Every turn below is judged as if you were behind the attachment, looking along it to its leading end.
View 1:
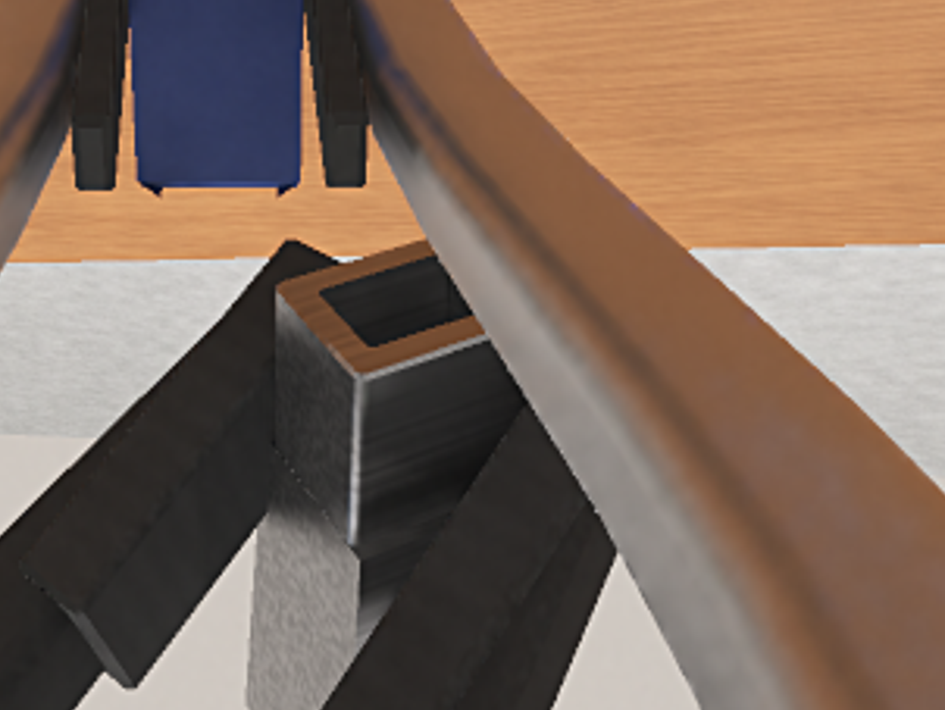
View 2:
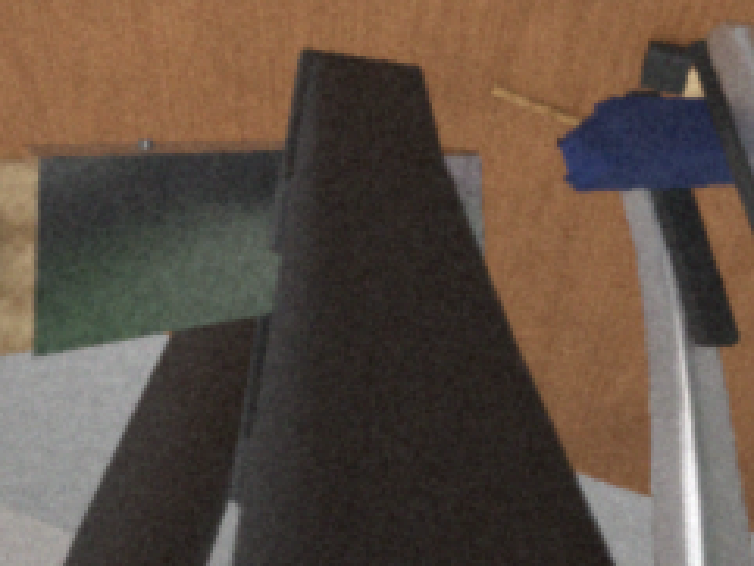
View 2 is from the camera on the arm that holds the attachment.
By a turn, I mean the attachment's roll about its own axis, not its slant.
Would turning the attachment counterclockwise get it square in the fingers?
no
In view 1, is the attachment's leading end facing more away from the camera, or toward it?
toward
